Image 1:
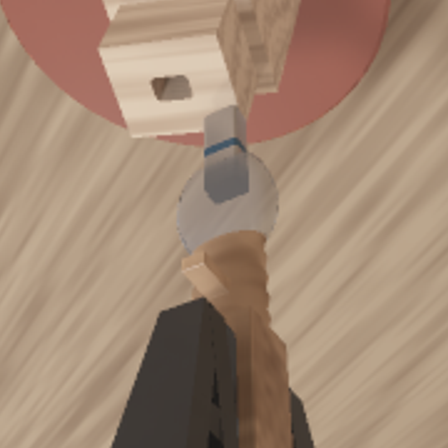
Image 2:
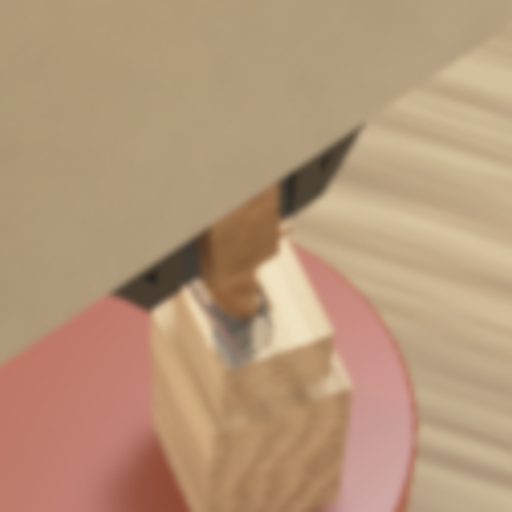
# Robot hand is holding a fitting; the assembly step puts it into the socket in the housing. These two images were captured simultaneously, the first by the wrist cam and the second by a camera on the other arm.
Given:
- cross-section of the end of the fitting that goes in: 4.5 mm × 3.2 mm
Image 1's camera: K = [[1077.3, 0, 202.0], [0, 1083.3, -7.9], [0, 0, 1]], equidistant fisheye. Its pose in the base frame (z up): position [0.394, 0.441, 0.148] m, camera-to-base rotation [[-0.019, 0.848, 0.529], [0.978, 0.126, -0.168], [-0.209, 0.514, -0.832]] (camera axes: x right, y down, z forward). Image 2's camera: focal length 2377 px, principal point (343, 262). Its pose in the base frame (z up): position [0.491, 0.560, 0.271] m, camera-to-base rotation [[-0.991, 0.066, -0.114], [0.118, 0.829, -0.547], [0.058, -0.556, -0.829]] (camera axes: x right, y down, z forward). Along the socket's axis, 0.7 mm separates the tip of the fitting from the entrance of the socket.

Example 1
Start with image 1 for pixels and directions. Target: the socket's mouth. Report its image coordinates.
(171, 88)
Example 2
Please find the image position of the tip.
(224, 118)
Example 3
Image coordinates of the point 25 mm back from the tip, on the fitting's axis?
(229, 284)
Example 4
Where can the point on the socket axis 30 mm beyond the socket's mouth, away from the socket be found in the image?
(100, 269)
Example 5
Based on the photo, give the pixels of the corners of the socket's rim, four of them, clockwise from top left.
(149, 78), (186, 74), (194, 98), (157, 102)
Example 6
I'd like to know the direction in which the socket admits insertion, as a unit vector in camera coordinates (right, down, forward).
[0.21, -0.51, 0.83]
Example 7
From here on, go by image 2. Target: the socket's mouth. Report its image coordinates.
(253, 300)
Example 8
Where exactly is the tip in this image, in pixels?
(233, 348)
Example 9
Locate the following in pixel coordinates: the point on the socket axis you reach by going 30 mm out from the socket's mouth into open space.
(260, 138)
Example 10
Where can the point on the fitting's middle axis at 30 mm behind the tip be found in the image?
(225, 248)
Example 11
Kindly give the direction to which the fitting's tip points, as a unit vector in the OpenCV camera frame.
[-0.01, 0.36, 0.93]
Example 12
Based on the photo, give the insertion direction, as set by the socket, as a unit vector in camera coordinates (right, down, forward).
[-0.06, 0.56, 0.83]
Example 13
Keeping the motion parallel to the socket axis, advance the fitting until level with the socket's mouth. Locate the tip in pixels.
(233, 352)
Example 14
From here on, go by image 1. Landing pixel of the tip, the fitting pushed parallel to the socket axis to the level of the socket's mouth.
(225, 115)
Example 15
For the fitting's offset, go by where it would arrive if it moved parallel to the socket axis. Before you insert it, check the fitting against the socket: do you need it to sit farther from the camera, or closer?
Closer
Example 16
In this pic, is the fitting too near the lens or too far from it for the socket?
Too far
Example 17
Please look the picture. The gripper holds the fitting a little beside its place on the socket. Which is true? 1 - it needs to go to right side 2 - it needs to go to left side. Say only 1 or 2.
2
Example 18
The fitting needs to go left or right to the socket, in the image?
Left
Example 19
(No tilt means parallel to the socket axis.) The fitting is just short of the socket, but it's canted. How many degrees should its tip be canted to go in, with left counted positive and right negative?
-13.0°
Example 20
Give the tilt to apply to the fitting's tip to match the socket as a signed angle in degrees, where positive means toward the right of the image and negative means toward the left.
+13.0°
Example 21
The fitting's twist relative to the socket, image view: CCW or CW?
CCW
